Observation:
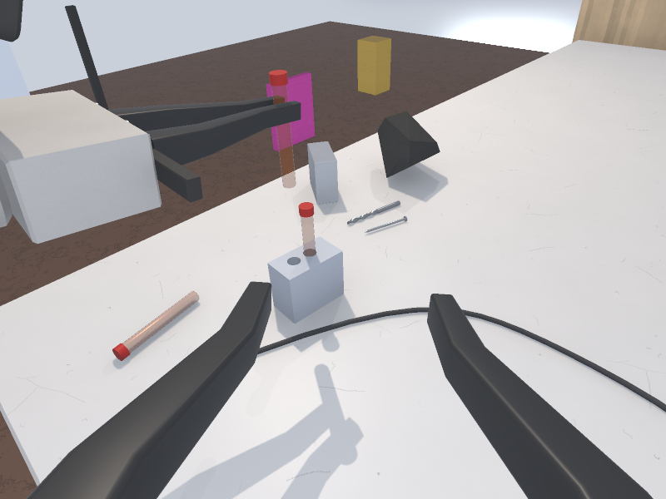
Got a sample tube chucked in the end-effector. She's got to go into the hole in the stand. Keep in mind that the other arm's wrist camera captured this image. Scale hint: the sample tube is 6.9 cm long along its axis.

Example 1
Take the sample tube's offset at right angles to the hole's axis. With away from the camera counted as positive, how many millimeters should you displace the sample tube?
-3.5 mm
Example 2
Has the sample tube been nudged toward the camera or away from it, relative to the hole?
Away from it
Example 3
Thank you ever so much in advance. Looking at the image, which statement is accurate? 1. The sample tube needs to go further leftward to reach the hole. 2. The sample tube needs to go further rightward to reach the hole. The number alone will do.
1
